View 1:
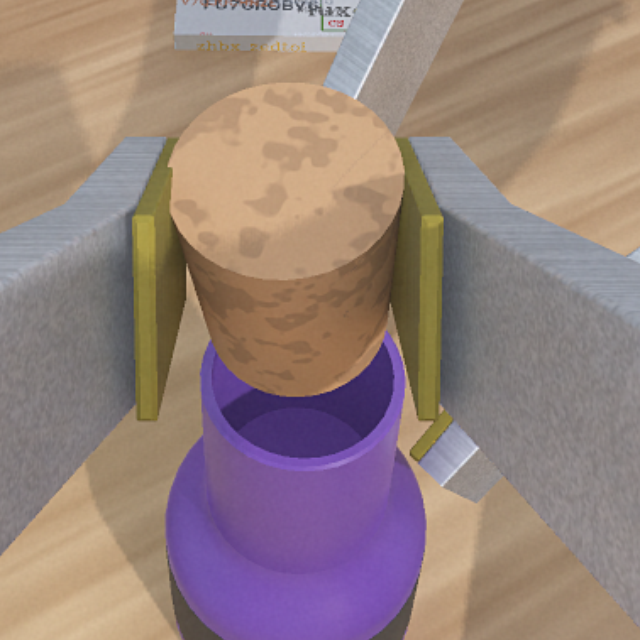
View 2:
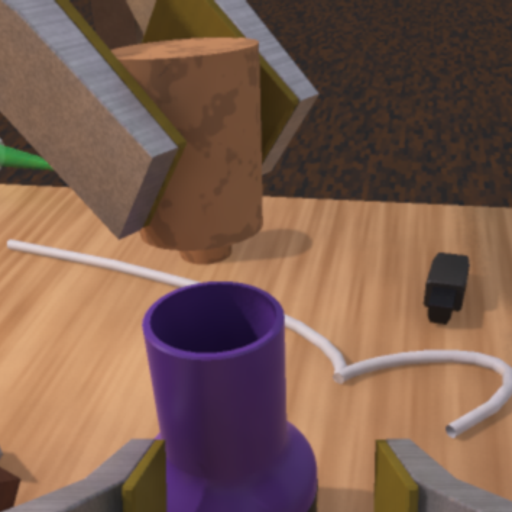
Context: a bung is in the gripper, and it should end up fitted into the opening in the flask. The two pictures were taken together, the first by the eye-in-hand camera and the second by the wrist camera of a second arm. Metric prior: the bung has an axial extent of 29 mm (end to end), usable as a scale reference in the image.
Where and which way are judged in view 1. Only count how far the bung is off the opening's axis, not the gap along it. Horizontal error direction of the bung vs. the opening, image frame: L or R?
L
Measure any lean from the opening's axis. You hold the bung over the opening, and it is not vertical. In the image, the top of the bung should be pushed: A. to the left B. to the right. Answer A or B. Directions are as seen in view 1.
B
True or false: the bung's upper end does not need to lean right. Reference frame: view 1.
false
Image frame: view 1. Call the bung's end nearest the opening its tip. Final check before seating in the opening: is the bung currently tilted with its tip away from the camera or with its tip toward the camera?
It is tilted with its tip 6° away from the camera.
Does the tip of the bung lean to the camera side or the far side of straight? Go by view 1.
It leans to the far side, by 6°.
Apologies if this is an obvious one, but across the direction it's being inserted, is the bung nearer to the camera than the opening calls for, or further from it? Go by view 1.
nearer
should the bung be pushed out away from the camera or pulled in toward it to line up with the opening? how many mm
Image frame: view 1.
pushed out away from the camera, 2.1 mm
